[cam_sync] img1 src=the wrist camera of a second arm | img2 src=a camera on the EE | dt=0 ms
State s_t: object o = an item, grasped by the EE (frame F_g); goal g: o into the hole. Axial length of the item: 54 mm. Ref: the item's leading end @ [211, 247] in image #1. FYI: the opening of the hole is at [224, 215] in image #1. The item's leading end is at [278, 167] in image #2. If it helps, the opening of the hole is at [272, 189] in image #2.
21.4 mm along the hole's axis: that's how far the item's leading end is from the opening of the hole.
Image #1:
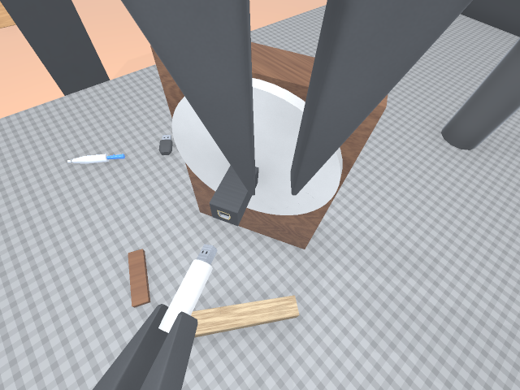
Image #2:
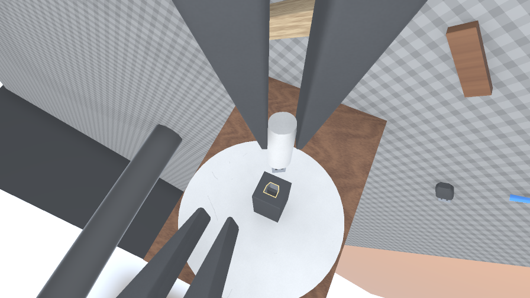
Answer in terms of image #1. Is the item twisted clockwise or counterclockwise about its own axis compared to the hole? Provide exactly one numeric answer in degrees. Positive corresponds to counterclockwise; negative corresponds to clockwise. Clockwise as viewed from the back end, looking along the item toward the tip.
30
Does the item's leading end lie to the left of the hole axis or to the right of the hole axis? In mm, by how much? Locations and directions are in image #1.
2.2 mm right
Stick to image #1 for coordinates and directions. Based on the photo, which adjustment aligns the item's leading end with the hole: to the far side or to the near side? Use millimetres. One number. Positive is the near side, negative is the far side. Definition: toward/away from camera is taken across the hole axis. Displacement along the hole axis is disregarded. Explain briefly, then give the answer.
Image #1: tip at [211, 247], hole at [224, 215]
Image #2: tip at [278, 167], hole at [272, 189]
Let g be the gap along the axis, d the offset away from image #1's camera, and s the offset to the right in image #1
s ≈ 2.2 mm
In image #1 it looks 22.7 mm out along the axis: 0.91 g + 0.41 d = 22.7
In image #2 it looks 13.9 mm out along the axis: 0.31 g + 0.77 d + 0.56 s = 13.9
Solving: g = 21.4 mm, d = 7.8 mm
So: 7.8
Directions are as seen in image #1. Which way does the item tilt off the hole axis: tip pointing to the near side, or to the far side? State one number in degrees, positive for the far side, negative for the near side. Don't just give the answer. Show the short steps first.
If it were straight, the item would be seen about 73° from end-on
It's seen about 73° from end-on
Its back end leans 73 - 73 = 0°
So: 0
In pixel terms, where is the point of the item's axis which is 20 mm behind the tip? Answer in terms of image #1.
[197, 275]
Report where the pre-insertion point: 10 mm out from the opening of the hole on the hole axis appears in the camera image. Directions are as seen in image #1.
[217, 227]
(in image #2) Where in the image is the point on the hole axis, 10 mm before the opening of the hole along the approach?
[272, 184]
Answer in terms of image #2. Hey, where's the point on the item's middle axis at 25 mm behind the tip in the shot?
[279, 149]
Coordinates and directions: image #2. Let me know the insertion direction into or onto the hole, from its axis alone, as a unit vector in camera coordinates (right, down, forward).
[0.00, 0.43, 0.90]
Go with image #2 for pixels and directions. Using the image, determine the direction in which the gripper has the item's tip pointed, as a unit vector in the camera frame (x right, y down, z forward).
[0.00, 0.43, 0.90]
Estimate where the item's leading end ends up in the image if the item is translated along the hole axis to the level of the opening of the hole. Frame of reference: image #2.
[276, 178]
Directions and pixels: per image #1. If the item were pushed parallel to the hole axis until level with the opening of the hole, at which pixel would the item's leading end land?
[224, 220]
